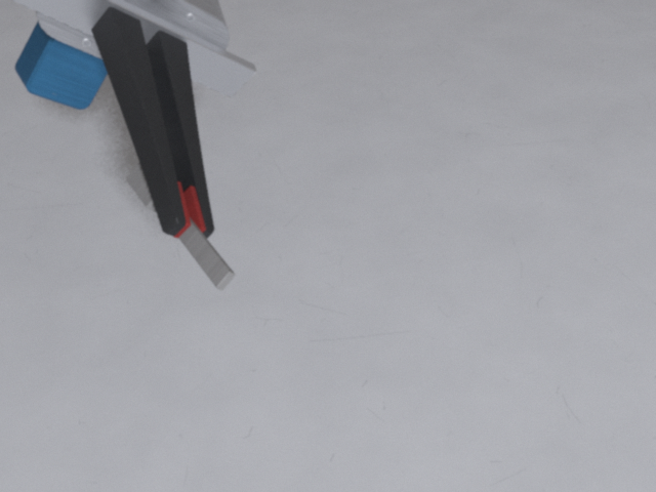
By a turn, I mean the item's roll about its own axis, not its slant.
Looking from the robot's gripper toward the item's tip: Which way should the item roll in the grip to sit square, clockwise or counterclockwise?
Clockwise
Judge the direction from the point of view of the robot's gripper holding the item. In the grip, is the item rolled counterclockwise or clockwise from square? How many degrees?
Counterclockwise, 11.9 degrees
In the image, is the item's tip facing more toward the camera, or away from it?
Toward
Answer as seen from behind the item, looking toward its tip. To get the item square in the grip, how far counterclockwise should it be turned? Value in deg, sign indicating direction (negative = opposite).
-11.9
